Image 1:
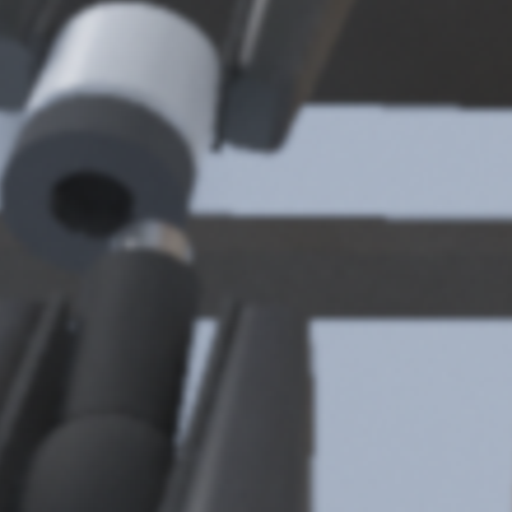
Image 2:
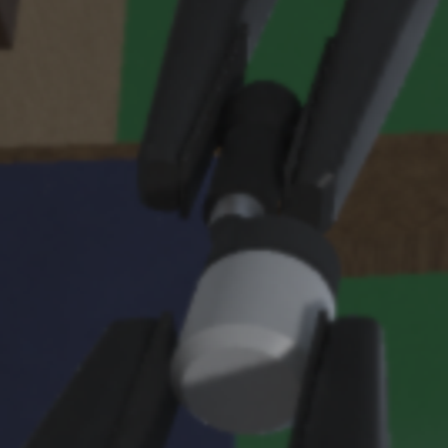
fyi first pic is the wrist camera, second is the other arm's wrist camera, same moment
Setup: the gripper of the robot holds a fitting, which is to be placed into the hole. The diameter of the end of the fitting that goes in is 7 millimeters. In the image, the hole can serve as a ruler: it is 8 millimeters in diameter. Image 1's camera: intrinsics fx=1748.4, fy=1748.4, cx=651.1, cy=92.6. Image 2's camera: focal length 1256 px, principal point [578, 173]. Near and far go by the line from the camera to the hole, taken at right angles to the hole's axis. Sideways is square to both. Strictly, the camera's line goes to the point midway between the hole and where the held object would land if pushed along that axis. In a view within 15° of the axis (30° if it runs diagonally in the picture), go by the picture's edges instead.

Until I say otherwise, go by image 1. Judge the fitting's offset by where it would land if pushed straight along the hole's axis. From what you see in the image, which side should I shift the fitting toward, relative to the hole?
The left

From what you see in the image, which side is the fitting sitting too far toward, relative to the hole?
The right

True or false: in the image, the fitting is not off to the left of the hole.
True

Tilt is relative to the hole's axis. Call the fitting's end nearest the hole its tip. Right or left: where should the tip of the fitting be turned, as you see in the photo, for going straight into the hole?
right

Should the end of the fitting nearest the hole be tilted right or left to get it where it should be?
right

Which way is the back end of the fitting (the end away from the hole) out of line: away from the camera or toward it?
Away from the camera

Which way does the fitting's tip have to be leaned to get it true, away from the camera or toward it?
Away

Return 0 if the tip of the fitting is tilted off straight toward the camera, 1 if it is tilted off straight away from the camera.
0
